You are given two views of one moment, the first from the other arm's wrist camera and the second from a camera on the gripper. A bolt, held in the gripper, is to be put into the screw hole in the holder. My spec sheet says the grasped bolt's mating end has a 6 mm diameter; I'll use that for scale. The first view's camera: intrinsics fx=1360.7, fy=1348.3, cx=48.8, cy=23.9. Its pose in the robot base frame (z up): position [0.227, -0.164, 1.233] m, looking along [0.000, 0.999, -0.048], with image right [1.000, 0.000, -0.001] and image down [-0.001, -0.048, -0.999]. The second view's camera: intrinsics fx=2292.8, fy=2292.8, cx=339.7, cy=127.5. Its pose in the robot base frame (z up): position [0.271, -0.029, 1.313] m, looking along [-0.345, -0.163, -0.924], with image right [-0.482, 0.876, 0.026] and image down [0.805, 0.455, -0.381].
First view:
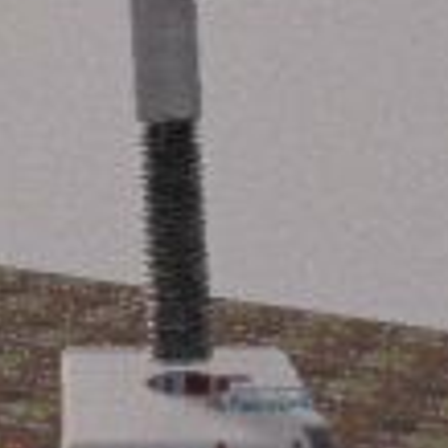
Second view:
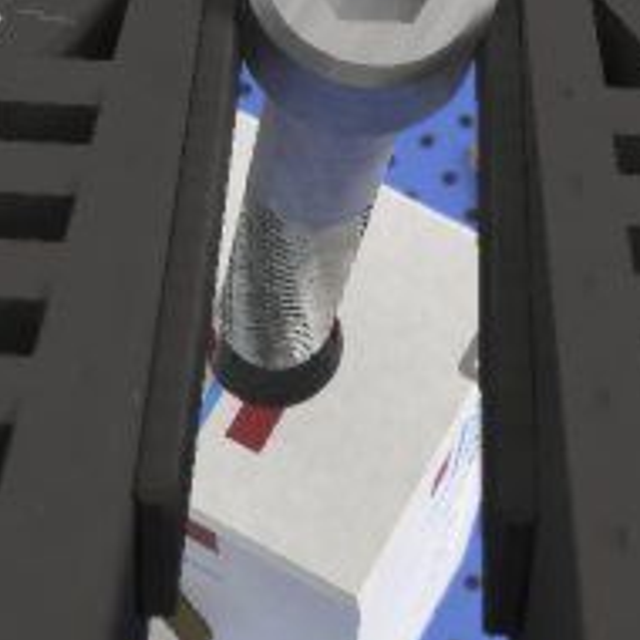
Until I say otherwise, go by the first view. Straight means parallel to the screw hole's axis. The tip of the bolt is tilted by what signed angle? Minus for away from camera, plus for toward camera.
+4.6°

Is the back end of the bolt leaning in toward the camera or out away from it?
away
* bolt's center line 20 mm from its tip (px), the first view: [169, 131]
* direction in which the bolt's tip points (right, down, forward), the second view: [-0.11, 0.39, 0.92]
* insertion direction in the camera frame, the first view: [0.00, 1.00, 0.06]
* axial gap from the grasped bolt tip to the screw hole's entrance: 2 mm
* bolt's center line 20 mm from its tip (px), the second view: [314, 177]

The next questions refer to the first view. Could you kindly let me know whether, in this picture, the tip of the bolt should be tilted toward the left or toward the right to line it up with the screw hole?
The tip should be tilted toward the left.
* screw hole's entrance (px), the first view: [187, 383]
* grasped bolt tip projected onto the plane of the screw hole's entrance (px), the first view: [181, 384]
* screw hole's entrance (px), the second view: [274, 342]
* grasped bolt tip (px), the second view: [275, 317]
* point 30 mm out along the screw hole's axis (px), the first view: [189, 44]

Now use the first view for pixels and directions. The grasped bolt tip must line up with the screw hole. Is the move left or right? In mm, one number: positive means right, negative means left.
1
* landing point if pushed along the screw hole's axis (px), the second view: [275, 330]
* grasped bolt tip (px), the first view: [181, 359]
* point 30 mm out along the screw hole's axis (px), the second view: [265, 123]

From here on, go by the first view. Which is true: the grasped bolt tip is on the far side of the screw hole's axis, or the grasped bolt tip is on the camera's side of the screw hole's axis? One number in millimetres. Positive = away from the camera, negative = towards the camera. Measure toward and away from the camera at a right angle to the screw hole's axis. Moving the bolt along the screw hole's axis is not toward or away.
0

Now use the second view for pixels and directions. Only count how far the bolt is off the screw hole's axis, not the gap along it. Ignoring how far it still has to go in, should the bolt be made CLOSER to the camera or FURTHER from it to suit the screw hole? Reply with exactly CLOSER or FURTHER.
CLOSER

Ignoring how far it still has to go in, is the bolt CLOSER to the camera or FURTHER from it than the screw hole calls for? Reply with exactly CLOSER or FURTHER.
FURTHER

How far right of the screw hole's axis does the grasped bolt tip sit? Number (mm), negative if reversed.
0
